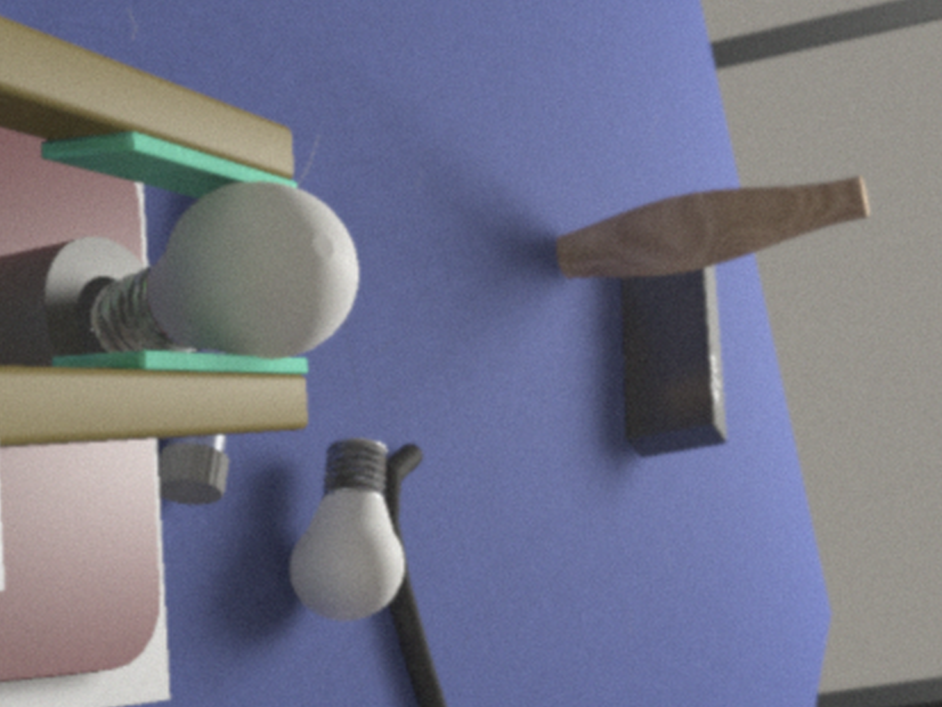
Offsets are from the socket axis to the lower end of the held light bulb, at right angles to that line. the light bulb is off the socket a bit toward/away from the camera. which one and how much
away, 1.0 mm

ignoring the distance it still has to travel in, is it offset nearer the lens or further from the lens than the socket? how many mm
further from the lens, 1.0 mm

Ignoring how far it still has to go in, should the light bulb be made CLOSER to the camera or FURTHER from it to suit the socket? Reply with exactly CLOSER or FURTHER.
CLOSER

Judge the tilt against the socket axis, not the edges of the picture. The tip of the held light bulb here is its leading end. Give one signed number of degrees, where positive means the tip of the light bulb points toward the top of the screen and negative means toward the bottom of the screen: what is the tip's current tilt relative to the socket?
-7.3

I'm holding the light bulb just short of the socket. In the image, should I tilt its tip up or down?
Up

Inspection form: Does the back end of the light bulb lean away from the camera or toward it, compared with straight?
The back end leans 18.4° toward the camera.
